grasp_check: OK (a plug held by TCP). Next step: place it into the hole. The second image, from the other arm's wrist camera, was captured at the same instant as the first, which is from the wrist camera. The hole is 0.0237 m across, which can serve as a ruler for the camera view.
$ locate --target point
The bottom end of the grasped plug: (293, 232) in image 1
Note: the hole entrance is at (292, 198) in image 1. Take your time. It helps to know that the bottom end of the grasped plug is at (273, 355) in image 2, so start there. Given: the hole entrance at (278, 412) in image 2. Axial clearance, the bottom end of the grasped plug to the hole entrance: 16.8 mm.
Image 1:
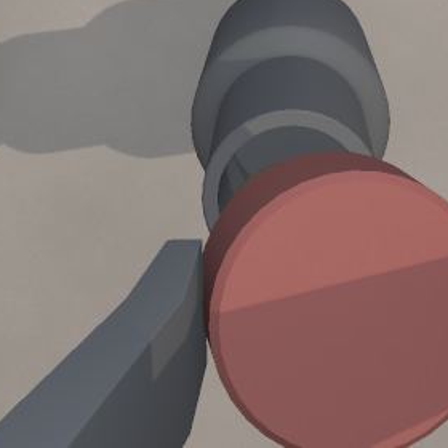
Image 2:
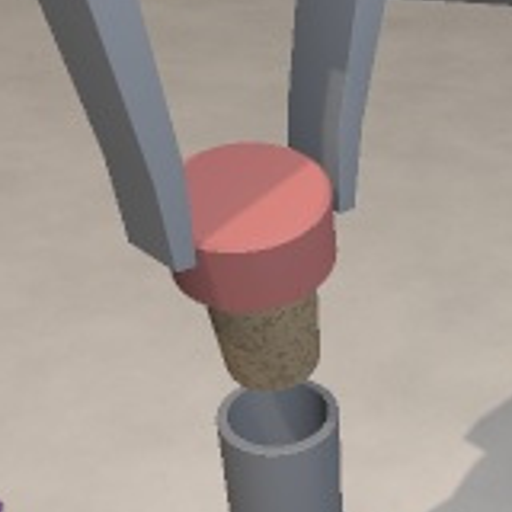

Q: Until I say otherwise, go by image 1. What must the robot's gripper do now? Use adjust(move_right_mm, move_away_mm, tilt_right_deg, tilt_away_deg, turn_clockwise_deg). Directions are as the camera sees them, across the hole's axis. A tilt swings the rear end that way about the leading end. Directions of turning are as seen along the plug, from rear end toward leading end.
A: adjust(0.0, 0.0, -9, 6, 0)
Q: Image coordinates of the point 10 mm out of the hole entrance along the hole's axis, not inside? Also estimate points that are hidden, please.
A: (292, 217)
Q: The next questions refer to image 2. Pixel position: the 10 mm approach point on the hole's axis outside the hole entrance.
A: (275, 379)
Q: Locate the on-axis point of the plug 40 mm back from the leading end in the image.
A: (246, 215)
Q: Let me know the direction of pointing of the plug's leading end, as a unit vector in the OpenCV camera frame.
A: [-0.03, 0.66, 0.75]
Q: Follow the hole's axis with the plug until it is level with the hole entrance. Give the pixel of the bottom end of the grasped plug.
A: (278, 412)
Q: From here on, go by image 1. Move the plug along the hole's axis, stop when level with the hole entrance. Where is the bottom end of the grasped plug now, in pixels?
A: (292, 198)
